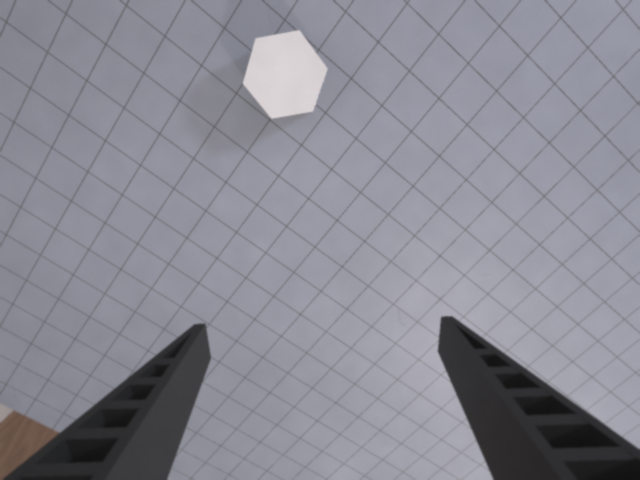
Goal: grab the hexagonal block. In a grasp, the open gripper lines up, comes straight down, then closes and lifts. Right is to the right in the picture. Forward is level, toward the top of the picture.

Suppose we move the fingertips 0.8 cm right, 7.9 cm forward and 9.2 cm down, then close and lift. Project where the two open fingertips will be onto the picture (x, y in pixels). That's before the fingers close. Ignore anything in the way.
(264, 77) and (412, 72)

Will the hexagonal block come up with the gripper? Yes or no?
No

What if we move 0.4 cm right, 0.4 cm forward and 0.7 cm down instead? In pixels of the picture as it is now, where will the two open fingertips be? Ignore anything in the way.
(227, 318) and (448, 311)

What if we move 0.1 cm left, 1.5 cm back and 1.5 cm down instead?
(223, 352) and (418, 346)

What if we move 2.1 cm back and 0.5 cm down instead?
(219, 384) and (427, 378)

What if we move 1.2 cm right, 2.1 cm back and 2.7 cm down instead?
(265, 343) and (441, 338)

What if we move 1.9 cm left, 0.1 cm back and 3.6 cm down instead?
(187, 286) and (361, 281)

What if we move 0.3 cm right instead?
(219, 341) and (450, 334)

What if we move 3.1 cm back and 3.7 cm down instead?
(241, 349) and (402, 344)
